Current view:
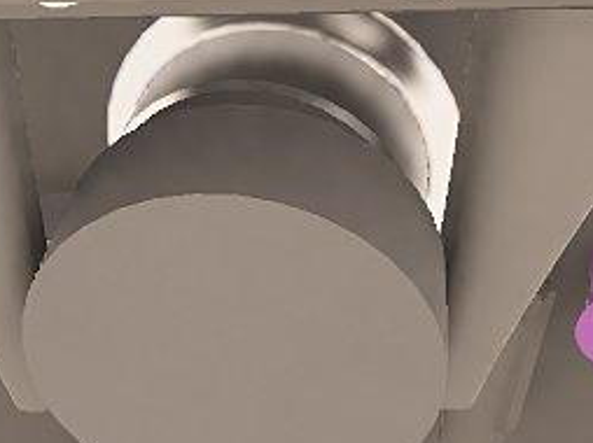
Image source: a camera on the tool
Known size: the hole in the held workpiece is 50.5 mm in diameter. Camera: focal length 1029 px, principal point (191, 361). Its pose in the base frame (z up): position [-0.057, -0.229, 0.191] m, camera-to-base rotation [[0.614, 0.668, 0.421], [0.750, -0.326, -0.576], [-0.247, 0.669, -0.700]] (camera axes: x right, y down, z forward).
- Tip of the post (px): (253, 230)
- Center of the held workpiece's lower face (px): (248, 275)
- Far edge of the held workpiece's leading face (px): (204, 399)
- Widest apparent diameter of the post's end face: 310 px
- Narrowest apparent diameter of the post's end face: 249 px
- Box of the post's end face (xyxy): [106, 90, 410, 346]
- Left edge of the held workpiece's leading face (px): (63, 221)
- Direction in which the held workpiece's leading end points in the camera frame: [0.17, -0.68, 0.71]
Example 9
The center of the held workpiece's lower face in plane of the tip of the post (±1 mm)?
No
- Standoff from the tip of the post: 13 mm
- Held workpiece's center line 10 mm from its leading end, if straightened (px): (232, 320)
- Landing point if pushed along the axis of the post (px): (266, 220)
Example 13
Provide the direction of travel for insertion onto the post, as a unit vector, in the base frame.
[0.00, 0.00, -1.00]
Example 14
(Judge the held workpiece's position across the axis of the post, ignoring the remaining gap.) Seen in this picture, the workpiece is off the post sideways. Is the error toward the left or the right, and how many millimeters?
Toward the right, 1 mm
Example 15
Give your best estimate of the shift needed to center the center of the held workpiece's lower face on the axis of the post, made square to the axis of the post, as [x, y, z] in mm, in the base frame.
[0.5, -2.9, 0.0]
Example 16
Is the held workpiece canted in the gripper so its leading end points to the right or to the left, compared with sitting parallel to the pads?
Right
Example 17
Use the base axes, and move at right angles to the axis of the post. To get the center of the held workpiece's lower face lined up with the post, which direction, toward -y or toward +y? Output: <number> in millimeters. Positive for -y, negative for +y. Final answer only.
3
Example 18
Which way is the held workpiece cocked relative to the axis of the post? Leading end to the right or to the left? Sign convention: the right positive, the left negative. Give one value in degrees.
-5
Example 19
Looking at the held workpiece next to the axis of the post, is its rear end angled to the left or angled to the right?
Right
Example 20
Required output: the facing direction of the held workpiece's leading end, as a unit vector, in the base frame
[-0.05, -0.07, -1.00]
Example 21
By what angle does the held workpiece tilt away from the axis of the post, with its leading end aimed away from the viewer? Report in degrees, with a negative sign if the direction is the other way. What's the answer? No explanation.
1
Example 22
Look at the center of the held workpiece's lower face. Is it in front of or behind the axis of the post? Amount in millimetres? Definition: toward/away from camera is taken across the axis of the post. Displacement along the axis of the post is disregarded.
3 mm in front
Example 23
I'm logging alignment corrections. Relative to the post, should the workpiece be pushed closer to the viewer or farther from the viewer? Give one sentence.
It should be pushed farther from the viewer.
